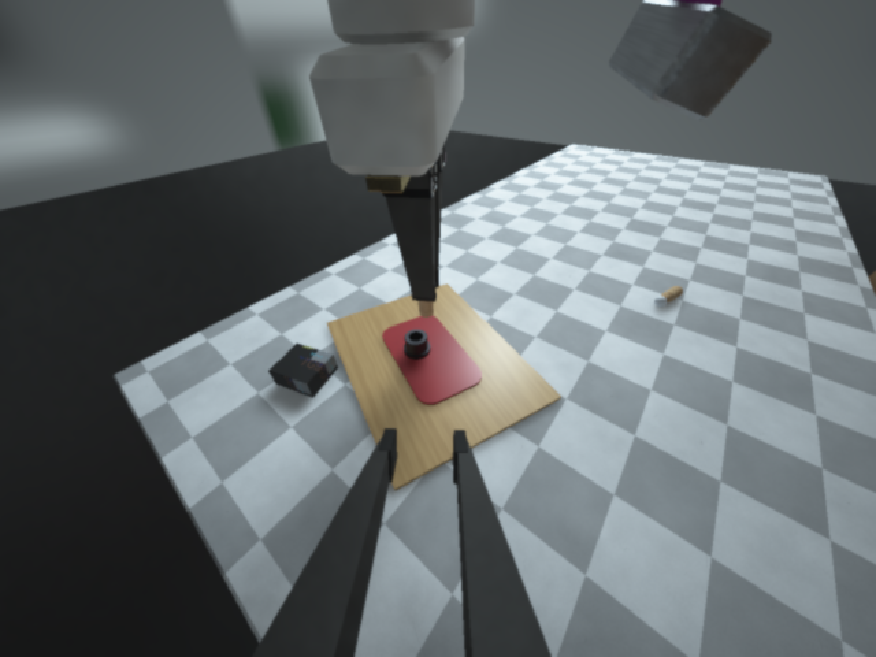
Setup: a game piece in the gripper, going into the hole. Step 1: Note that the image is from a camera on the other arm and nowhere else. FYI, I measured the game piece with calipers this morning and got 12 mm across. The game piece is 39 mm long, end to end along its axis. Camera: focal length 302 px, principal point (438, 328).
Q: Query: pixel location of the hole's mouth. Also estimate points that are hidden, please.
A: (415, 336)

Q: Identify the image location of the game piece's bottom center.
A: (426, 312)

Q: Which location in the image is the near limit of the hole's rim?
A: (416, 341)

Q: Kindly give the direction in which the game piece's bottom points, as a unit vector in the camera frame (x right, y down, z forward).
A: [0.03, 0.67, 0.74]

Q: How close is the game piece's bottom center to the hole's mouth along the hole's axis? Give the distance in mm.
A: 19.8 mm

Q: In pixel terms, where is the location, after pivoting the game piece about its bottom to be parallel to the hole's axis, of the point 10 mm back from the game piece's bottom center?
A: (426, 303)

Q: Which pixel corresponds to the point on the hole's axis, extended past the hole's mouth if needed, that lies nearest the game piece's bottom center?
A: (414, 318)

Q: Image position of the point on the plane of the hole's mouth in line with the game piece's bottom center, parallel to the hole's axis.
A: (427, 330)

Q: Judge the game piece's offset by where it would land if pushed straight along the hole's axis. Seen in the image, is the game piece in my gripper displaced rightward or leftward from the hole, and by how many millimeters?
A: Rightward, 10.5 mm

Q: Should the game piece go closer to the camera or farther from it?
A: Closer

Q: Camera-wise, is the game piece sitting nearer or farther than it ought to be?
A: farther

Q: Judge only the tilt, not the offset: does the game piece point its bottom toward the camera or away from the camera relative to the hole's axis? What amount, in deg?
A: Unclear from this view: somewhere between 11 deg toward and 21 deg away. A closer look or another angle would help.
